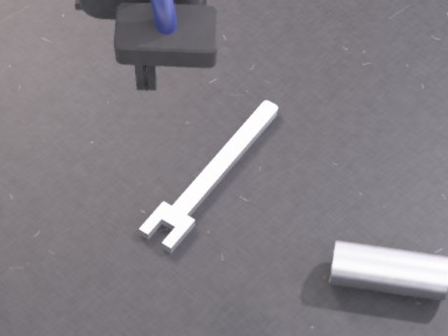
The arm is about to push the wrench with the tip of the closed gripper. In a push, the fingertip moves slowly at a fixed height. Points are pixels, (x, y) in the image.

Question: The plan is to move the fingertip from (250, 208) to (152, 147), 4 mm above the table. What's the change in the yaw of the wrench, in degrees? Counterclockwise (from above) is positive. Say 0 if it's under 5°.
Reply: -37
